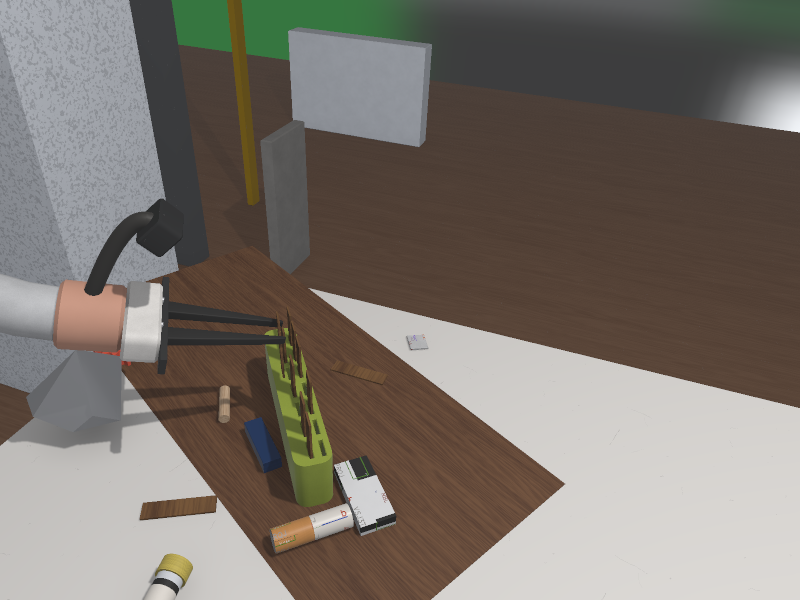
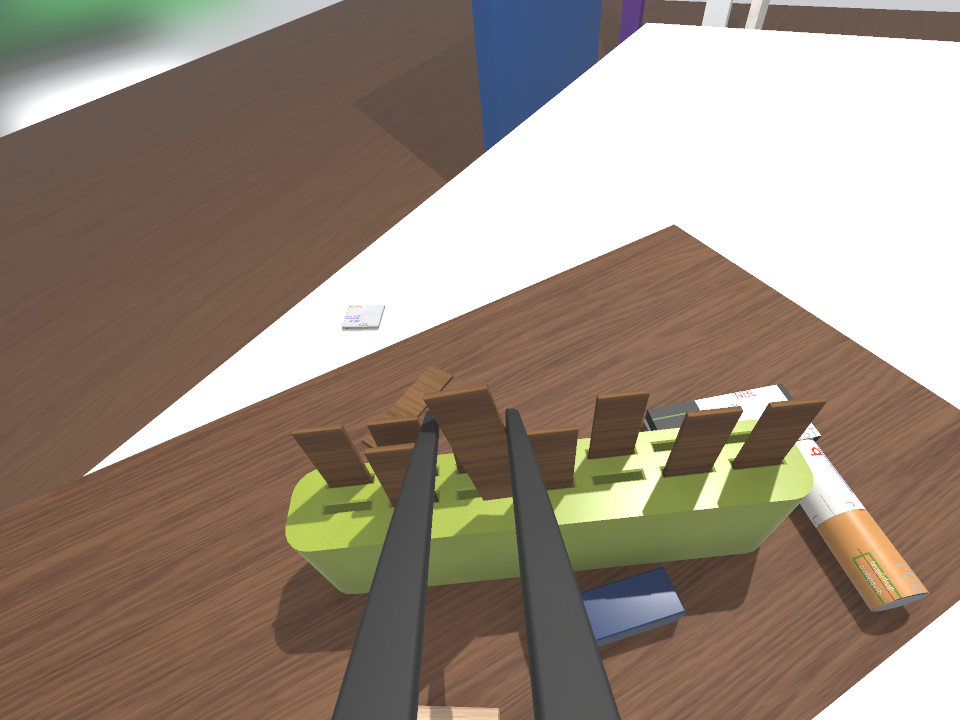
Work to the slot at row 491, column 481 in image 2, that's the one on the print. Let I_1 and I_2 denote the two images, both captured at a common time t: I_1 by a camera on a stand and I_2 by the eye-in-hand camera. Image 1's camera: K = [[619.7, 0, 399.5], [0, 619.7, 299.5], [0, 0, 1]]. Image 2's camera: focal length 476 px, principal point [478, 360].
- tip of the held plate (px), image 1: [283, 373]
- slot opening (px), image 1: [289, 373]
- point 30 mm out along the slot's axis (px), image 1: [287, 350]
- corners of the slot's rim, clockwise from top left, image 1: [285, 367], [289, 367], [292, 378], [289, 379]
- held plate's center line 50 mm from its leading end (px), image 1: [278, 329]
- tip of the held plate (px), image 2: [506, 495]
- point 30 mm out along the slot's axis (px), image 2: [473, 453]
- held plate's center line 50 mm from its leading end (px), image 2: [470, 422]
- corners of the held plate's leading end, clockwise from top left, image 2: [483, 495], [530, 489], [530, 494], [483, 501]
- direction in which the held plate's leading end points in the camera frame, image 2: [0.26, 0.63, 0.73]
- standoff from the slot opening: 10 mm
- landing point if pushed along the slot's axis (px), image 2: [508, 506]
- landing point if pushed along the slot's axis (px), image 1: [283, 380]

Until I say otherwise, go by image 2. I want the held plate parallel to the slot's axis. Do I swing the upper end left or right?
right

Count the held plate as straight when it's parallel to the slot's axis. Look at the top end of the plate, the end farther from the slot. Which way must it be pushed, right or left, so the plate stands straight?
Right

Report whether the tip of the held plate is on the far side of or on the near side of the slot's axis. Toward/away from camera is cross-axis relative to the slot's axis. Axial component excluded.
near side

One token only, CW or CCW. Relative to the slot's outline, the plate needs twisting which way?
CCW

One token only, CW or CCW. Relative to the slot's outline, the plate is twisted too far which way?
CW

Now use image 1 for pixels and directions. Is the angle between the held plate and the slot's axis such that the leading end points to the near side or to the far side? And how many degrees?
near side, 9°

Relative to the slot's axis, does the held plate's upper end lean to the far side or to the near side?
far side
